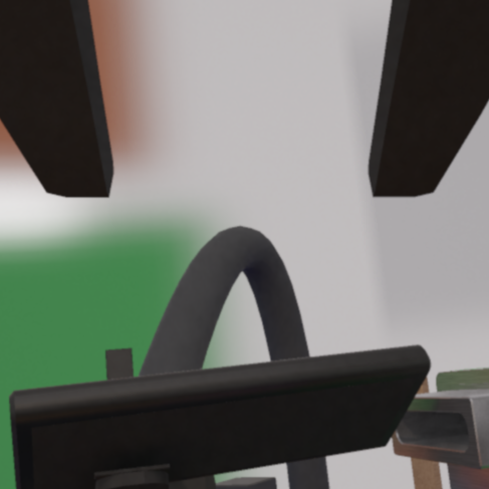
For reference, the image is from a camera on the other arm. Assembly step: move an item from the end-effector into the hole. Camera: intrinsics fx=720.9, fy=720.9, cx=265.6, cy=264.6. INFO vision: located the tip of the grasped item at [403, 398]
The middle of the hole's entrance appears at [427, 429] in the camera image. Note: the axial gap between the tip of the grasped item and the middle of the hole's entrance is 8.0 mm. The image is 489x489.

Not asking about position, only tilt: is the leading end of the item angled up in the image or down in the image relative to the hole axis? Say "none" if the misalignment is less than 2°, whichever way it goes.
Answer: none
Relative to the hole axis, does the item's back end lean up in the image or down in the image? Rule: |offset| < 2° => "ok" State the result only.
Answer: ok
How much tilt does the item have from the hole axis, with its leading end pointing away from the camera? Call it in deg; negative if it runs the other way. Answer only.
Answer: 3
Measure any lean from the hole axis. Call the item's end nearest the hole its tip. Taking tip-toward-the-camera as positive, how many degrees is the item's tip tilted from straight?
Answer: -3 degrees
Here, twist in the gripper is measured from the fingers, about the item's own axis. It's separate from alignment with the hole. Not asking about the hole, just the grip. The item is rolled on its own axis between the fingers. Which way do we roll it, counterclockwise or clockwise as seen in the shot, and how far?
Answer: Clockwise, 19°
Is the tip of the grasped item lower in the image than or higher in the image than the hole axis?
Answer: higher
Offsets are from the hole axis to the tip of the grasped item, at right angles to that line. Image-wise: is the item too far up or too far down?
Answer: Too far up
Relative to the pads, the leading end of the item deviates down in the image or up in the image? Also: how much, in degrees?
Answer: up, 3°
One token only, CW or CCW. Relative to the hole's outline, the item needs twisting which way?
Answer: CW
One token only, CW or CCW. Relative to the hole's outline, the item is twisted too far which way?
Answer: CCW
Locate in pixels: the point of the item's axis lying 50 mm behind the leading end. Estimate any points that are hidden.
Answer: [263, 417]
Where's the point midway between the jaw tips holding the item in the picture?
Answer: [130, 434]
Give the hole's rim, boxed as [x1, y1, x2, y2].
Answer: [393, 410, 470, 452]
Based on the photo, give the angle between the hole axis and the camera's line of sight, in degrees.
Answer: 63°
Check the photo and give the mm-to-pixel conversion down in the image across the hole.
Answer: 3.0
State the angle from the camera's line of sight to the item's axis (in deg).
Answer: 61°
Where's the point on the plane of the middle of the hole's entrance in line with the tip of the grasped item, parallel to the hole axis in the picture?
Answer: [424, 395]
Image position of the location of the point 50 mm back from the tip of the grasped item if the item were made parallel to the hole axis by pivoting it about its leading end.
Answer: [260, 414]
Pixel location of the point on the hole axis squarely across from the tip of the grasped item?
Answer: [406, 432]
